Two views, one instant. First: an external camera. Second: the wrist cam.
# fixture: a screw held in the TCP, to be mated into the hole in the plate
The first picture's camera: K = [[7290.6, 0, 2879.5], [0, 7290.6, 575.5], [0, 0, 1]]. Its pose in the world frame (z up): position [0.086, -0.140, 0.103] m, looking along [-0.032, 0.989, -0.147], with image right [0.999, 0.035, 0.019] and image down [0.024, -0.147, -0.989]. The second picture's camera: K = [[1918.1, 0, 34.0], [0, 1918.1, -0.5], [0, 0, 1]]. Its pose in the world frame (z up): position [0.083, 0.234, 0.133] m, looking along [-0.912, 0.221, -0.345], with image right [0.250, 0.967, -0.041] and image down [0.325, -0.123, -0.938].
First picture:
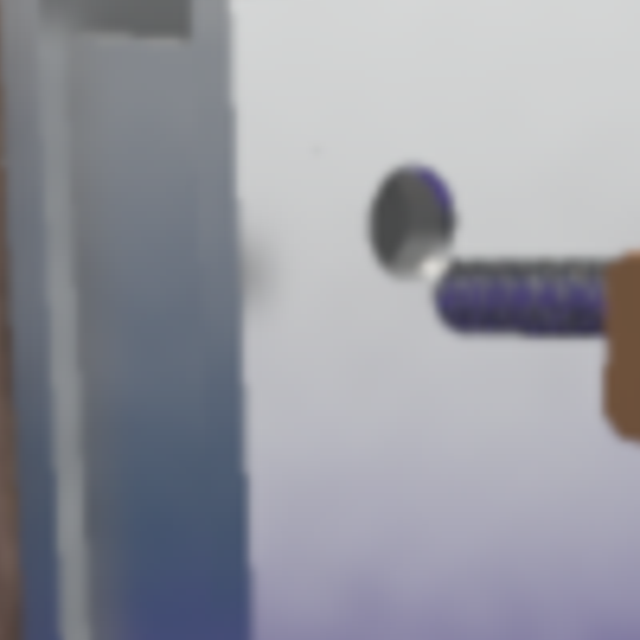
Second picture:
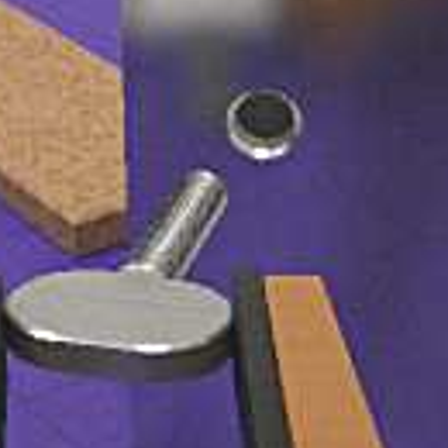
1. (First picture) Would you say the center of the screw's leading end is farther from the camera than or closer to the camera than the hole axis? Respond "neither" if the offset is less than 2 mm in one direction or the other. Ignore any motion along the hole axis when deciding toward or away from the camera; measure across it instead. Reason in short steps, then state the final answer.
The first picture: tip at [464, 295], hole at [412, 223]
The second picture: tip at [203, 194], hole at [263, 124]
Let g be the gap along the axis, d the offset away from the first picture's camera, and s the offset downward in the first picture
s ≈ 4.1 mm
In the first picture it looks 3.2 mm out along the axis: 0.71 g + 0.7 d = 3.2
In the second picture it looks -4.7 mm across the axis (right is positive): 1.0 d - 0.02 s = -4.7
Solving: g = 9.1 mm, d = -4.6 mm
Final answer: closer
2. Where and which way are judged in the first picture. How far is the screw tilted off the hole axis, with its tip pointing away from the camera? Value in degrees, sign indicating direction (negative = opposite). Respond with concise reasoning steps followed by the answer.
Tip at [464, 295]
10 mm back along its center line: [571, 297]
If it were straight, that would be at [592, 306]
The difference has a component of 19.8 px closer to the camera
At about 12.22 px/mm, that's 19.8 / 12.22 = 1.6 mm
Its tail end leans asin(1.6 / 10) = 9° that way, so its tip points farther from the camera
Final answer: 9
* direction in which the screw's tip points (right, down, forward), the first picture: [-0.82, -0.03, 0.57]
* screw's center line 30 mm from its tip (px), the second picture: [113, 331]
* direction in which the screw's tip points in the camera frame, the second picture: [0.32, -0.27, 0.91]
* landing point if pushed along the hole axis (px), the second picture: [210, 153]
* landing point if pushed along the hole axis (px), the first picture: [350, 286]
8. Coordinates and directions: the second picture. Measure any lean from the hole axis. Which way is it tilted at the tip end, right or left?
right
